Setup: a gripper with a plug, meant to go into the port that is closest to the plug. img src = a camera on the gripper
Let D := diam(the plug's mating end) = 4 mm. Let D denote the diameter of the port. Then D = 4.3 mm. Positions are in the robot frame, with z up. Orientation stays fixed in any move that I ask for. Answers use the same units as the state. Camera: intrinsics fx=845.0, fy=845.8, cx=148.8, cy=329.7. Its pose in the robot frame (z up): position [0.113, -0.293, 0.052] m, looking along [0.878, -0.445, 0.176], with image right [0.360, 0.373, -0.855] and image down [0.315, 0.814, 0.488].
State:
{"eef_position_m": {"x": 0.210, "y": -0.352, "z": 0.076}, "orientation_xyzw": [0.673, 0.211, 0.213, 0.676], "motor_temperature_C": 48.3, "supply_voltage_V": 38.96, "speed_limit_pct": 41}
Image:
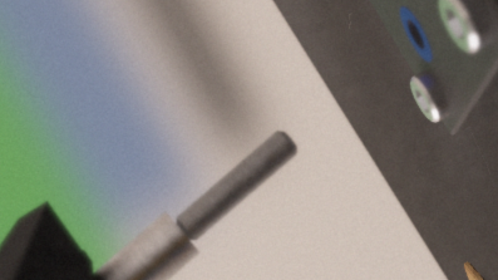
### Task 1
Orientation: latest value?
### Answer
[0.673, 0.211, 0.213, 0.676]
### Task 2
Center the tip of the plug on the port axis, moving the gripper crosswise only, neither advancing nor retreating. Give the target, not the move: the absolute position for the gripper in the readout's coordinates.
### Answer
{"x": 0.211, "y": -0.357, "z": 0.076}
